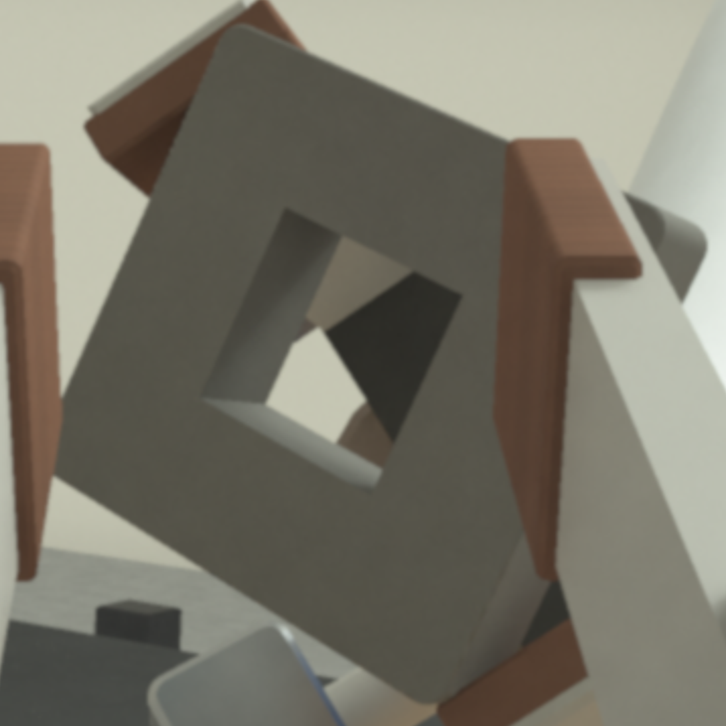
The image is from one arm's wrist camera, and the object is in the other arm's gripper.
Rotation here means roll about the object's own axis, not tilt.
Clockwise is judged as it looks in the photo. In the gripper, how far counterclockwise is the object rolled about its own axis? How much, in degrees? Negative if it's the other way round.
28
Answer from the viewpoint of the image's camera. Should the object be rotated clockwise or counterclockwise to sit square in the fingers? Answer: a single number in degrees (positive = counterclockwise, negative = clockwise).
-28
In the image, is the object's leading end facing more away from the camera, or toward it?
Toward
